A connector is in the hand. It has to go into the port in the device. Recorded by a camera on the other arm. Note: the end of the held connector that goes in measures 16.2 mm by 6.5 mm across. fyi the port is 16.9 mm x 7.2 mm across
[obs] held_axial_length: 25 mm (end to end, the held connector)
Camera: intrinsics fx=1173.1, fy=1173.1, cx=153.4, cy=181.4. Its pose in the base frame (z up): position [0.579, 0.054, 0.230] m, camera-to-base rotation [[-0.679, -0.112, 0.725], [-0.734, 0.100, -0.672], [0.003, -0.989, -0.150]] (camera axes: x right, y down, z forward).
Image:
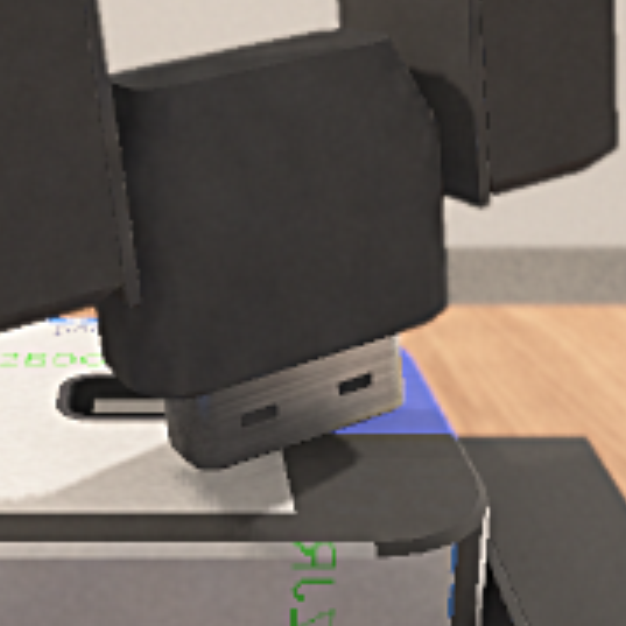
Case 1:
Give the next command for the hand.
Tilt the connector's back end 7° right and 3° to the far side, pivoting on its tip. Roll it 23° clockwise, as seen from its back end. Shift the connector 8 mm left and 6 mm to the far side. Then slide it straight in.

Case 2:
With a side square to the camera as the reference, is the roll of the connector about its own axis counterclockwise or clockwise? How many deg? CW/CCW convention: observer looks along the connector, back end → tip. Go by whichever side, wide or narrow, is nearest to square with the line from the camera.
Counterclockwise, 26°

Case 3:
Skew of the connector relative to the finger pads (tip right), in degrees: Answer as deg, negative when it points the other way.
0

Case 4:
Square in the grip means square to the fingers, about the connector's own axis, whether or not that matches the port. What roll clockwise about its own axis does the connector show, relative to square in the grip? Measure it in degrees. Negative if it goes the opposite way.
0

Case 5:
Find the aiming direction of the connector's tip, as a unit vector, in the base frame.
[0.00, -0.18, -0.98]

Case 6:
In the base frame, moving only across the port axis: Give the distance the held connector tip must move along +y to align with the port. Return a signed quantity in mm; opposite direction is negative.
1

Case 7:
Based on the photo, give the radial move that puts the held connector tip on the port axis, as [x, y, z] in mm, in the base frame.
[9.8, 0.5, 0.6]

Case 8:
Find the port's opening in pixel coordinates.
(181, 396)

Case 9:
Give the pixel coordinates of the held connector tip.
(288, 421)

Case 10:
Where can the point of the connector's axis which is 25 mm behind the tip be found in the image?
(248, 59)

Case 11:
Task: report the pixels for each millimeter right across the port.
13.6

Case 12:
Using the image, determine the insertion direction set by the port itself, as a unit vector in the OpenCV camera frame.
[0.00, 0.97, 0.24]

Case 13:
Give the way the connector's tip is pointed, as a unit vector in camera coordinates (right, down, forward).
[0.13, 0.95, 0.27]

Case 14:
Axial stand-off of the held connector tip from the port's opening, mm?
1 mm

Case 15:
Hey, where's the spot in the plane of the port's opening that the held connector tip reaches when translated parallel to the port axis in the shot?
(287, 438)
